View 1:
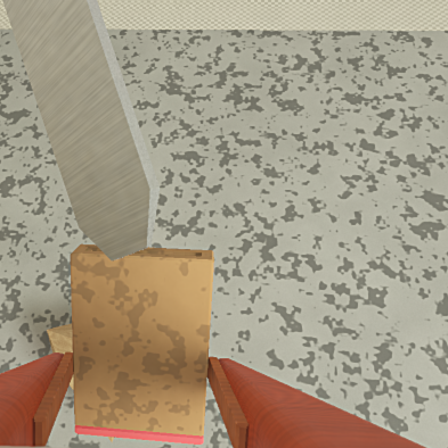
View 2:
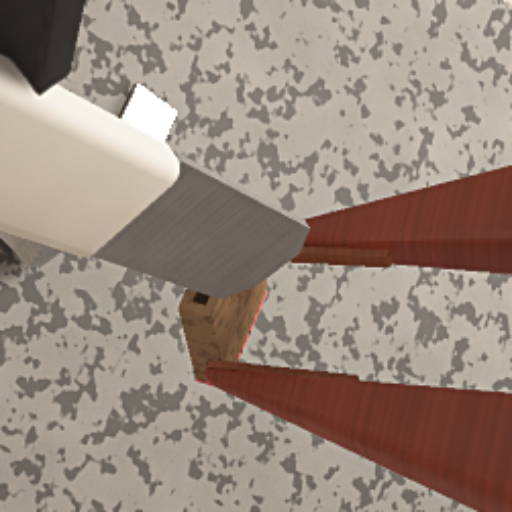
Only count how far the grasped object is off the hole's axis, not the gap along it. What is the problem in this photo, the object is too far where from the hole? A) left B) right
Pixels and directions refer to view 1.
A

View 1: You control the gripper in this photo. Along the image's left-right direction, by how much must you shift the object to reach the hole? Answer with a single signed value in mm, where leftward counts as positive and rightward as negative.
-2 mm

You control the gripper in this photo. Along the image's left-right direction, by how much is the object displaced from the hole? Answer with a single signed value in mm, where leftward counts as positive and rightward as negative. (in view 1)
+2 mm

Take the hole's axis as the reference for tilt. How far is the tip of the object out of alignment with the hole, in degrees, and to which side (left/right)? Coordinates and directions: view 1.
19.3 degrees, right

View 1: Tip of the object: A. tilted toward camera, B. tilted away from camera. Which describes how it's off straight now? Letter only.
A

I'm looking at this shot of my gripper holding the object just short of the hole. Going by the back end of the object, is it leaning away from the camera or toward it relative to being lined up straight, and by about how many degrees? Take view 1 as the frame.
Away from the camera, 17.5°

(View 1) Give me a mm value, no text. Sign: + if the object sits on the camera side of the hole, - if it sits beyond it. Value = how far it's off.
12
